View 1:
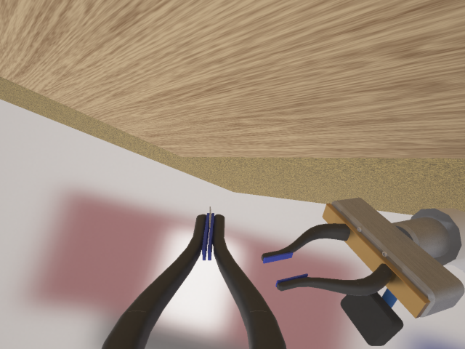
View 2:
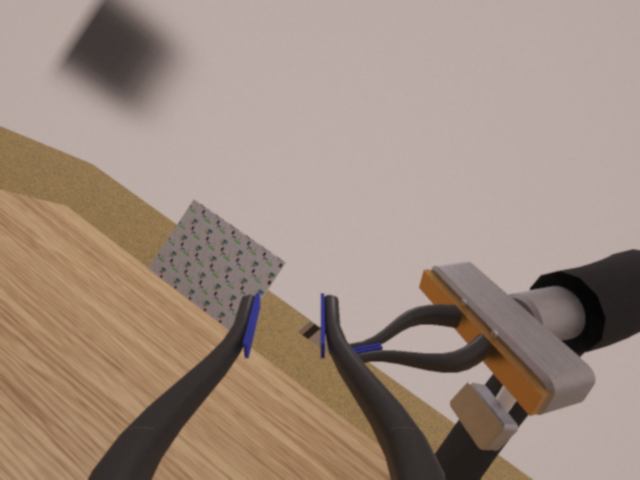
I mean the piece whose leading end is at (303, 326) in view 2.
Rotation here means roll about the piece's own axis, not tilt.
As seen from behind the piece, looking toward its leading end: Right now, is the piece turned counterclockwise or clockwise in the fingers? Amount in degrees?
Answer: 0°

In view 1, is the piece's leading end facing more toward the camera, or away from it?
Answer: away
